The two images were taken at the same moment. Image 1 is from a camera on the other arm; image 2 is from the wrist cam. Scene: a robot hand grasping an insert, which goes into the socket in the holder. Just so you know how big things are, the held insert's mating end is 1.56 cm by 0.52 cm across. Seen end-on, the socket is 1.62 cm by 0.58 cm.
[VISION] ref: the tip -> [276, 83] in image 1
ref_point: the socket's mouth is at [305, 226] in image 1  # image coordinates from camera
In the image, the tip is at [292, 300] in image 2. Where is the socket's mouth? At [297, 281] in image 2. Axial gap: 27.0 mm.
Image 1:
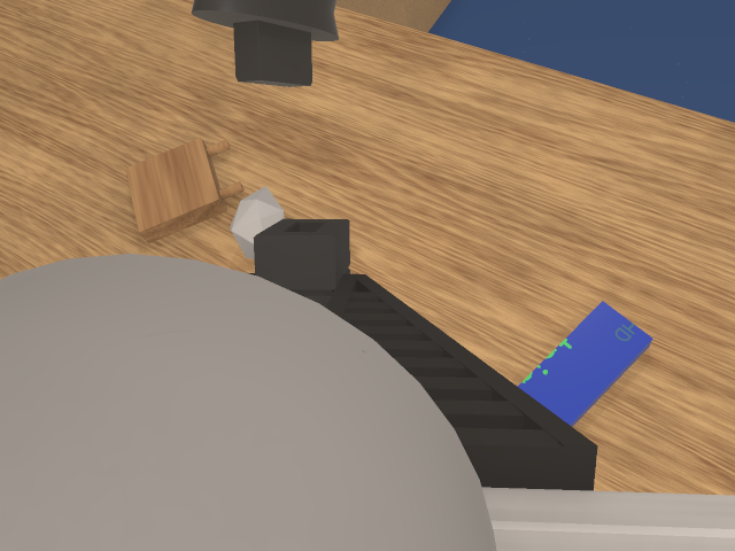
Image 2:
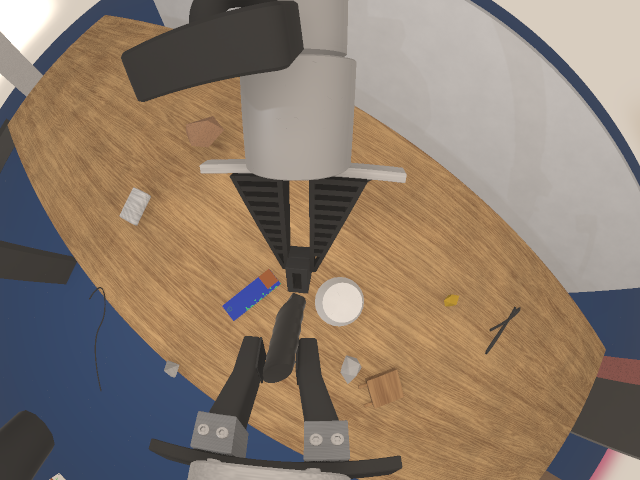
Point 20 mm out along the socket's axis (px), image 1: [303, 125]
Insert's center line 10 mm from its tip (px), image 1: [273, 23]
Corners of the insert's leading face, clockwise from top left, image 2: [293, 292], [300, 295], [291, 307], [284, 305]
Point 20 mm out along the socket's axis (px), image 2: [292, 304]
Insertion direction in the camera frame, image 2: [0.12, -0.65, 0.75]
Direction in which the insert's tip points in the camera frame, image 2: [0.12, -0.65, 0.75]
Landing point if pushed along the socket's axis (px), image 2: [299, 268]
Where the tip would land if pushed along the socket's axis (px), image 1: [281, 236]
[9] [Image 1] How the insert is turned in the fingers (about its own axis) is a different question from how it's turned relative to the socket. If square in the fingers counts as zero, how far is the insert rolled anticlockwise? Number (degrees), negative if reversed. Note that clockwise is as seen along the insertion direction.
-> -25
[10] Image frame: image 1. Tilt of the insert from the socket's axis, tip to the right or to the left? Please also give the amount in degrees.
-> 0 degrees
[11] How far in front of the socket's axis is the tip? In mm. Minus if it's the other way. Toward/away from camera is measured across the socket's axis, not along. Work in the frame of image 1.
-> 13.0
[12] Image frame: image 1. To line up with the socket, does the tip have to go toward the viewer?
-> No
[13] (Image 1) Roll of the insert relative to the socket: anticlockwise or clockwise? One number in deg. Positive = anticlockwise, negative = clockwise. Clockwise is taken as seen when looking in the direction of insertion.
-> -25
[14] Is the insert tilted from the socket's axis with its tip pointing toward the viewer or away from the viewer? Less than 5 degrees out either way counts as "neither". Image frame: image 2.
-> neither
